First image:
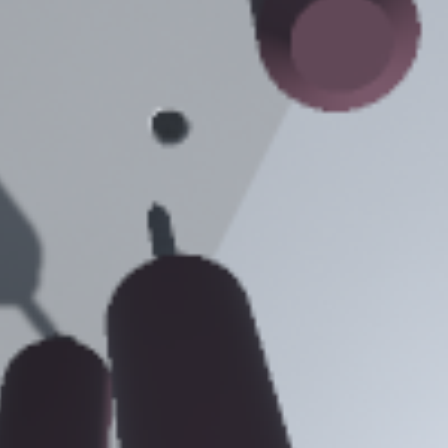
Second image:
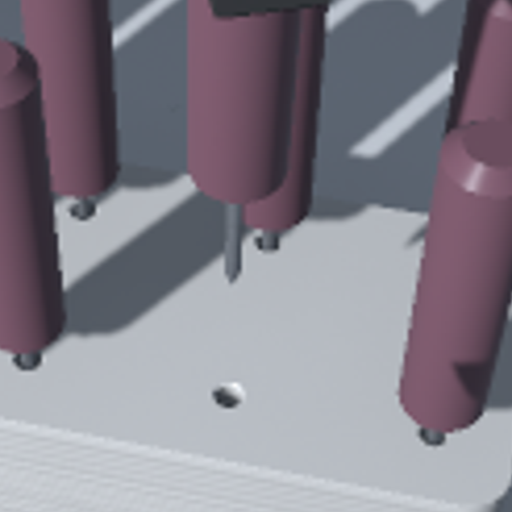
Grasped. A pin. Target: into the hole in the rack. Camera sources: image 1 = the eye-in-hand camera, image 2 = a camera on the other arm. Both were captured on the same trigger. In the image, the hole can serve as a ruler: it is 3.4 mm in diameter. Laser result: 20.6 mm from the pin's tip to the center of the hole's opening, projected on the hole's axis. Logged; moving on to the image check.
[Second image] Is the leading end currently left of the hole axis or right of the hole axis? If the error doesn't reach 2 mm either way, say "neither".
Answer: neither
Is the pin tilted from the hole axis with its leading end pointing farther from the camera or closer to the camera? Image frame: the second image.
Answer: Farther
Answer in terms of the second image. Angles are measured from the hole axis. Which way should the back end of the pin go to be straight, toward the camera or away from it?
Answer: Away from the camera, by 4.5°.
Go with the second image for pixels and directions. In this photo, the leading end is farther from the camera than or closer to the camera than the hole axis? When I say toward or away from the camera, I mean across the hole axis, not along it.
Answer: Farther
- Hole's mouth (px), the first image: (168, 126)
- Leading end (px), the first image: (155, 203)
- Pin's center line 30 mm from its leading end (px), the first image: (188, 371)
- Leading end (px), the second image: (232, 284)
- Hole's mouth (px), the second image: (228, 394)
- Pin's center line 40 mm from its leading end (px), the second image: (243, 44)
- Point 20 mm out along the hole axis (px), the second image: (231, 296)
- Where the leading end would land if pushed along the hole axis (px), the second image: (229, 386)
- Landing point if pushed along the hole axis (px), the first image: (156, 122)
